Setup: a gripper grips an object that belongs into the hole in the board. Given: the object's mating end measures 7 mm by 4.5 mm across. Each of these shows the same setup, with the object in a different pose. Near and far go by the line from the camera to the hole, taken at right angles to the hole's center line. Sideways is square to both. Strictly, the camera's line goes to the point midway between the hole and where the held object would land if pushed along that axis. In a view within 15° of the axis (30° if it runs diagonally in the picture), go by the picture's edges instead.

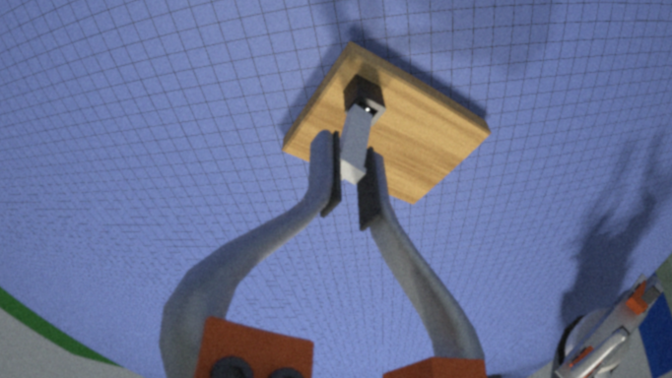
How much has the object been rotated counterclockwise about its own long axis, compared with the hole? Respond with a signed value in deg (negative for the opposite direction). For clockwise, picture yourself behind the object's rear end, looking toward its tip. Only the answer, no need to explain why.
0
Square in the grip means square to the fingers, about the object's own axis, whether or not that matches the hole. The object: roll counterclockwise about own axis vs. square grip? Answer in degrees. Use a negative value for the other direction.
0
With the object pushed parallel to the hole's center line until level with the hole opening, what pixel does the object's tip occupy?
x=359, y=112
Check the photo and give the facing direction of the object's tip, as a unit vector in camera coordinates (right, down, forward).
[0.28, -0.54, 0.79]

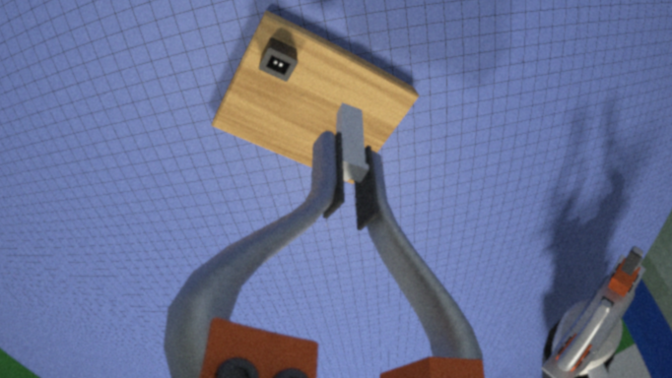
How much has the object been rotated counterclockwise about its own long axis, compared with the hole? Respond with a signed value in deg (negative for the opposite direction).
+8
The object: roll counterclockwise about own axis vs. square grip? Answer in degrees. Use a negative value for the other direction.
+9
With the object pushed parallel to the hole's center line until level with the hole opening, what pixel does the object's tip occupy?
x=343, y=91
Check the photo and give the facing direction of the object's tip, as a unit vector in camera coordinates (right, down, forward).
[0.14, -0.57, 0.81]

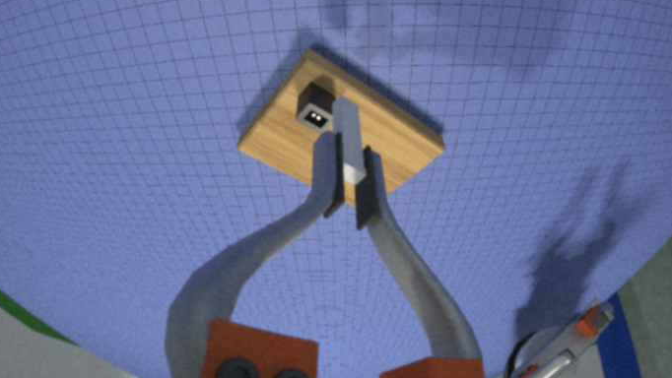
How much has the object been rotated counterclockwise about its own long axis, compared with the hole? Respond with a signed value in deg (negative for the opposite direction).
0
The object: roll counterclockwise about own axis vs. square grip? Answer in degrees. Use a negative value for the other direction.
-6
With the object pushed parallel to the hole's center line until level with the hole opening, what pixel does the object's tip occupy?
x=345, y=103
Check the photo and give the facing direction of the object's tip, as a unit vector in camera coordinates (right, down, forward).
[0.09, -0.67, 0.74]

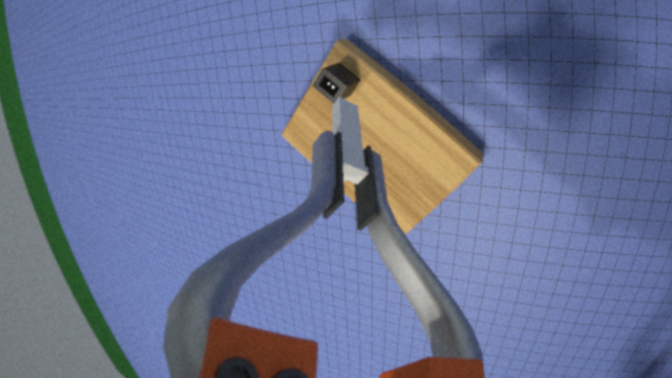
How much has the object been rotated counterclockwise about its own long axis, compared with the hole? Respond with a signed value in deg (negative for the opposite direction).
-3
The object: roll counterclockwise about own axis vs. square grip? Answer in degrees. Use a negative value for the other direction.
0
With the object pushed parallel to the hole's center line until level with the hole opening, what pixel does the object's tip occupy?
x=358, y=98
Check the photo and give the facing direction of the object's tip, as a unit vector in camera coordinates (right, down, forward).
[0.08, -0.65, 0.76]

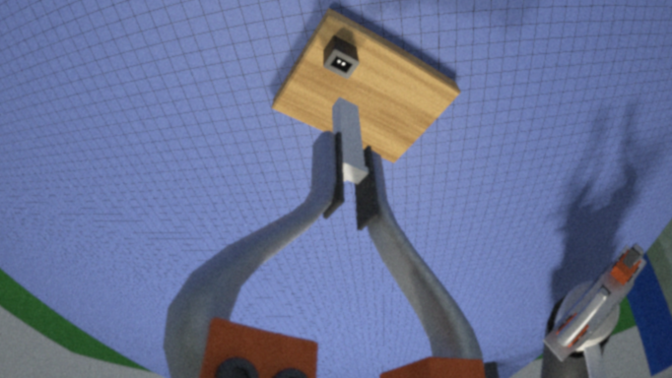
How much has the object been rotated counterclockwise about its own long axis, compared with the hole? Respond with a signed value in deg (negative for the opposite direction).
0
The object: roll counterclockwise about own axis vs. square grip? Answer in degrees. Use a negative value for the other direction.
0
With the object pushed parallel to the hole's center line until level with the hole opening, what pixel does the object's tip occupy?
x=341, y=64
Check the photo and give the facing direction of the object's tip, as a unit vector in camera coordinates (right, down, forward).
[0.08, -0.65, 0.76]

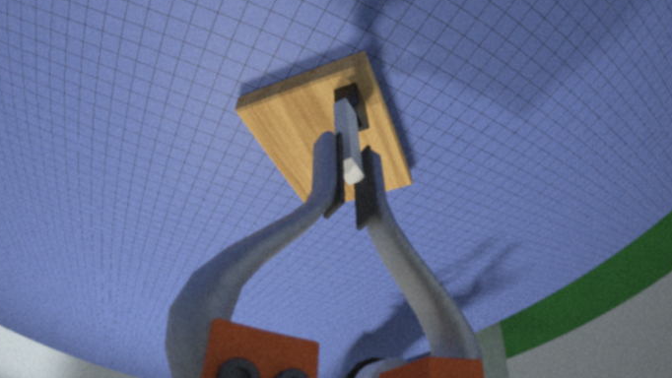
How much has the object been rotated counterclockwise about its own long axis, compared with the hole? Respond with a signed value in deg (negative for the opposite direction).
+8
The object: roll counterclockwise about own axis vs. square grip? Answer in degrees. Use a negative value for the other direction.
-30
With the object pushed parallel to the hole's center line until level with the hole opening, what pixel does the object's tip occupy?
x=344, y=106
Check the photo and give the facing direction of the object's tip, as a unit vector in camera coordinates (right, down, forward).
[0.08, -0.61, 0.79]

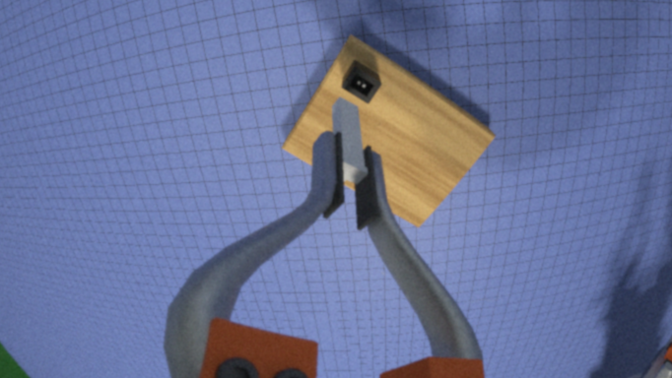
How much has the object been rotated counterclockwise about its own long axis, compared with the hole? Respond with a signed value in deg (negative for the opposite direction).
-2
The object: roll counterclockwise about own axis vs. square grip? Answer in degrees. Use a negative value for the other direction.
-2
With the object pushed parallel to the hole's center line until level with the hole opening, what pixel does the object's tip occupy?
x=345, y=98
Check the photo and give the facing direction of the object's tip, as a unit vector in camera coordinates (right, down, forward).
[0.08, -0.65, 0.76]

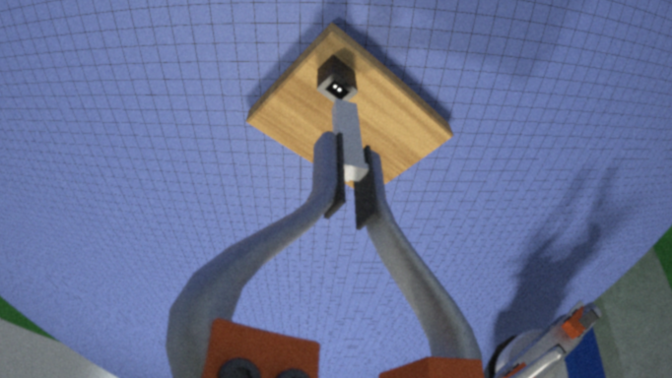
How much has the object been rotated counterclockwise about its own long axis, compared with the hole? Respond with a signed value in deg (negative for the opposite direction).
+26
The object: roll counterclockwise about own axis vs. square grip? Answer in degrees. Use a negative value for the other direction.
+15
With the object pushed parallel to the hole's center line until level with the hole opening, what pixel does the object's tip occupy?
x=343, y=95
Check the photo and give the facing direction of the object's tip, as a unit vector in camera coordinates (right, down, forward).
[0.07, -0.64, 0.76]
